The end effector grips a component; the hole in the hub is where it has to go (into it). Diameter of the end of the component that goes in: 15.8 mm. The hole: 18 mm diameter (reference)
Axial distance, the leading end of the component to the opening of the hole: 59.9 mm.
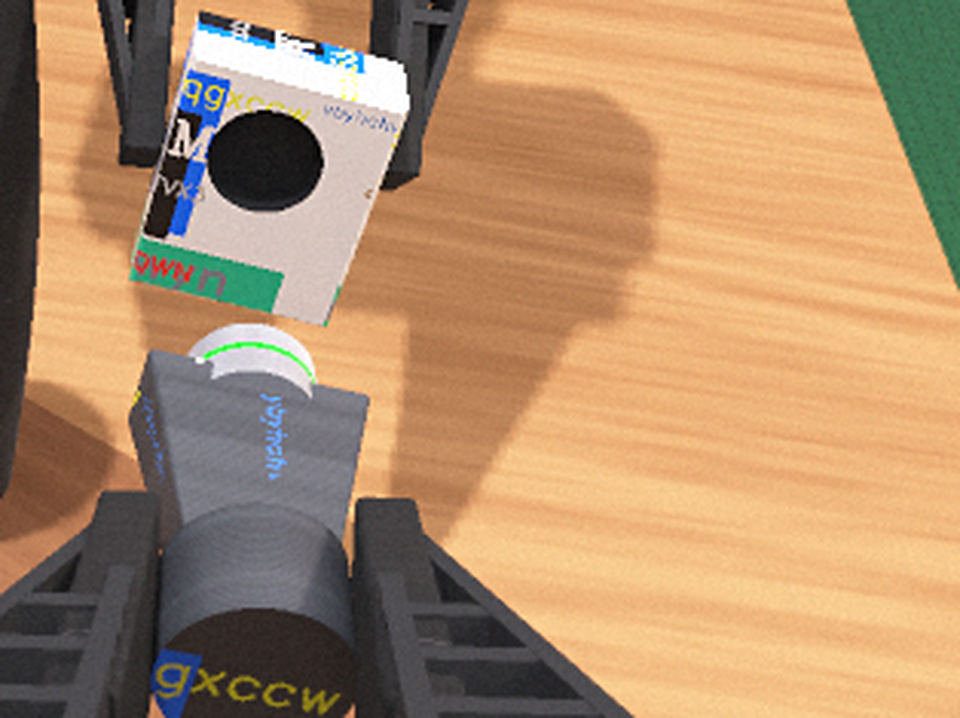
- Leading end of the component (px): (247, 375)
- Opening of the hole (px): (264, 162)
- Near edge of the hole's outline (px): (266, 110)
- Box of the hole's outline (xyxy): [206, 110, 323, 212]
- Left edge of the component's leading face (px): (183, 374)
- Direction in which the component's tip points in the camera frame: [-0.02, -0.53, 0.85]
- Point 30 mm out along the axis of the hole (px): (262, 270)
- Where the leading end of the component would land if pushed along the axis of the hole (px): (256, 134)
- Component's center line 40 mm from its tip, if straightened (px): (237, 634)
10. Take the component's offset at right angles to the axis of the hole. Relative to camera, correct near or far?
Far
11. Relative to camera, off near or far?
Near
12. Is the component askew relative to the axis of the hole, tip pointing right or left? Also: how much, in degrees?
Left, 2 deg
